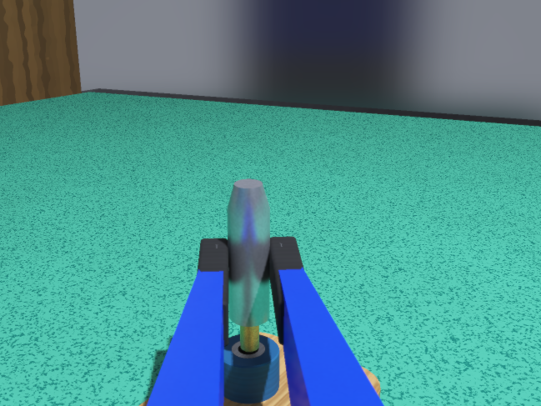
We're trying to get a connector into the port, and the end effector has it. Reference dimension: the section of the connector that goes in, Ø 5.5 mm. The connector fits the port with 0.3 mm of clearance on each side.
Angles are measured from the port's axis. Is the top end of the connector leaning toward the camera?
Yes
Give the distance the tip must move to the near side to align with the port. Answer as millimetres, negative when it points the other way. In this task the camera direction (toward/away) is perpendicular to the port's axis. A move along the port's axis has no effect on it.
-1.8
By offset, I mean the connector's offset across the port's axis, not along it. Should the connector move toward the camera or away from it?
away
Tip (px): [249, 348]
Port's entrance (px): [248, 349]
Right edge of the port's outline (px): [258, 348]
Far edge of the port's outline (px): [248, 343]
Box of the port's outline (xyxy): [237, 343, 258, 354]
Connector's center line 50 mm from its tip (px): [248, 185]
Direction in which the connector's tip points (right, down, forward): [0.01, 0.94, 0.34]
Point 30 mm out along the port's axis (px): [247, 254]
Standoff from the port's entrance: 1.3 mm
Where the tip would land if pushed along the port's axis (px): [249, 352]
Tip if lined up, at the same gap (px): [248, 344]
